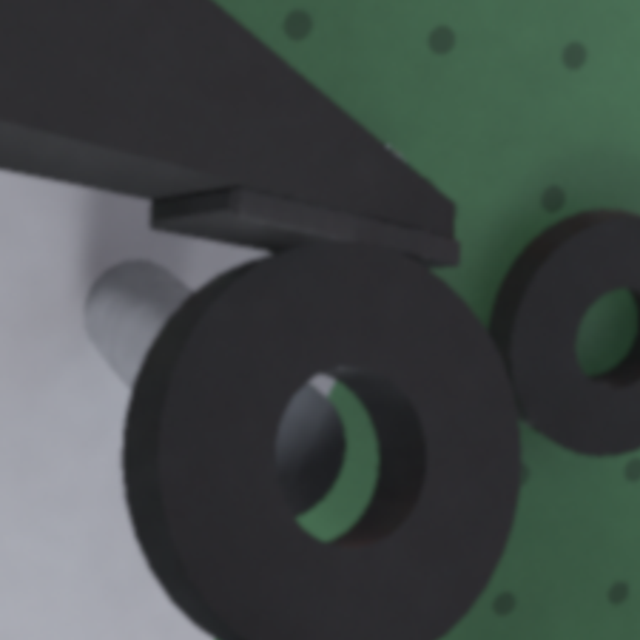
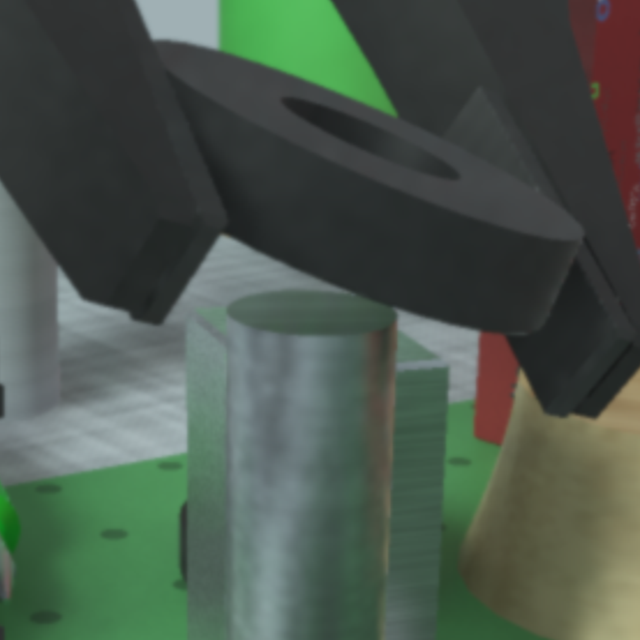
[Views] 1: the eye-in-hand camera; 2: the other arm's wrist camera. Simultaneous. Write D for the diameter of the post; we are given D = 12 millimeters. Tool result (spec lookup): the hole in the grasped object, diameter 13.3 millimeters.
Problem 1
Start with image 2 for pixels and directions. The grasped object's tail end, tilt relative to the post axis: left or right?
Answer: Right
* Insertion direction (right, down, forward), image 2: [-0.06, 0.92, 0.39]
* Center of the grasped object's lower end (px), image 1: (306, 458)
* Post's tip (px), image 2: (312, 312)
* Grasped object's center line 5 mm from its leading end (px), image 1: (339, 457)
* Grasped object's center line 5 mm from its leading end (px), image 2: (360, 165)
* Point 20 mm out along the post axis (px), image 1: (368, 538)
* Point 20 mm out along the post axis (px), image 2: (319, 16)
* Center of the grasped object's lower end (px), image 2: (332, 232)
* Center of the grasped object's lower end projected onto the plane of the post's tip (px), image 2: (330, 311)
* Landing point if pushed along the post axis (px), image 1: (284, 437)
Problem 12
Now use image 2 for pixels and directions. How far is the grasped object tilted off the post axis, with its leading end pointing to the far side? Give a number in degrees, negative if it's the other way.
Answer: -1
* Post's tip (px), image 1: (278, 452)
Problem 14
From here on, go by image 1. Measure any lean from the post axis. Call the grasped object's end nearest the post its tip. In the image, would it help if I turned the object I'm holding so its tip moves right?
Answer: Yes
